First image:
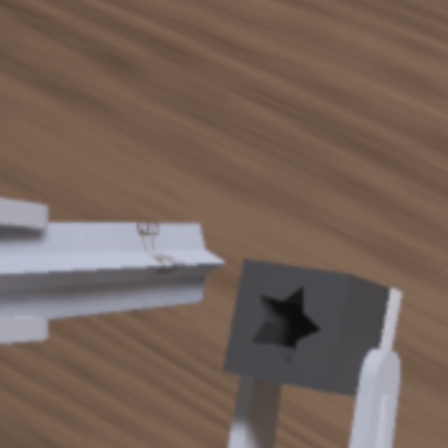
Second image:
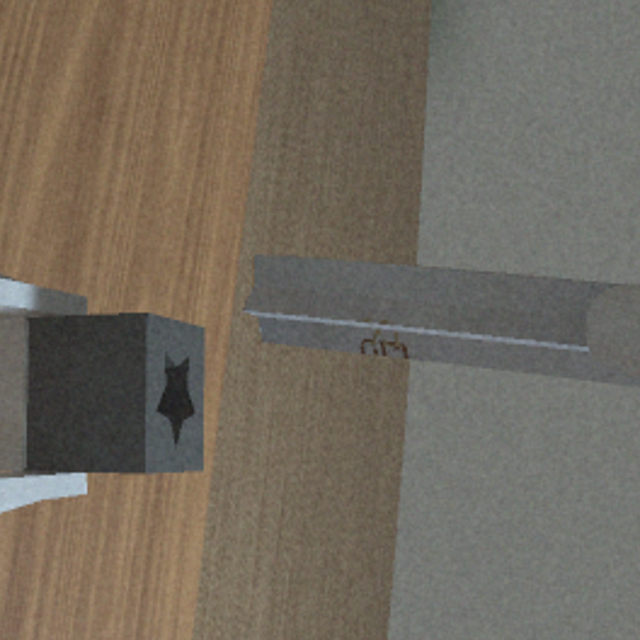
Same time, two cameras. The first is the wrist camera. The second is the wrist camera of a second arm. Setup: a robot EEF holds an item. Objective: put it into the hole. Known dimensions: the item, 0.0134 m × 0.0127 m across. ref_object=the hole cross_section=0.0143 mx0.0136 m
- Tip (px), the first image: (190, 263)
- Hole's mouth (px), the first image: (284, 323)
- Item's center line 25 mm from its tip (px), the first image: (119, 266)
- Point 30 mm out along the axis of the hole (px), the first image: (193, 301)
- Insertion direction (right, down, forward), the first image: [0.50, 0.13, 0.86]
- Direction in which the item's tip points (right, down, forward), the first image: [0.40, -0.05, 0.91]
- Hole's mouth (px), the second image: (176, 396)
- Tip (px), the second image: (264, 293)
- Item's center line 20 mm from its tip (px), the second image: (391, 305)
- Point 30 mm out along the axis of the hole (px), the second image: (385, 394)
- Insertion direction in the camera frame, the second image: [-0.95, 0.00, 0.32]
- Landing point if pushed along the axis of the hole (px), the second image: (197, 296)
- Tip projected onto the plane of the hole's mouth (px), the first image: (220, 271)
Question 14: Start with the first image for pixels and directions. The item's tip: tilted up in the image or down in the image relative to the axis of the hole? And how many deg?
Up, 8°
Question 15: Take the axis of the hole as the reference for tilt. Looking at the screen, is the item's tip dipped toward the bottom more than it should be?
No
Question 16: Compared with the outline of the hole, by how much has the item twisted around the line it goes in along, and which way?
Anticlockwise, 9°.
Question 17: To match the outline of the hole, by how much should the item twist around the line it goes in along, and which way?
Clockwise, 9°.
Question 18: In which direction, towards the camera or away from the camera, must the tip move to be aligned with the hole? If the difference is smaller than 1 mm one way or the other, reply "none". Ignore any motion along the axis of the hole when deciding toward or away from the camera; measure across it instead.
Towards
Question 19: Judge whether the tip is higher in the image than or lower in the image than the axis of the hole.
Higher
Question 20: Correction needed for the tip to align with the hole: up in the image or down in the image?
Down
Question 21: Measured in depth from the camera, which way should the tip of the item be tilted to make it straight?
Toward the camera
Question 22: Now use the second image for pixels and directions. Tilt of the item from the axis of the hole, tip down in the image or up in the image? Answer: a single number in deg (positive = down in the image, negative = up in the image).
-7
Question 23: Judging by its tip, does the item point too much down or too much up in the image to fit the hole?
up
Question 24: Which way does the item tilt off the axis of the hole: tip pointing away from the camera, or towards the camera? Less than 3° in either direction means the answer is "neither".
Away
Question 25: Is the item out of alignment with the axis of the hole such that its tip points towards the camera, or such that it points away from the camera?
Away
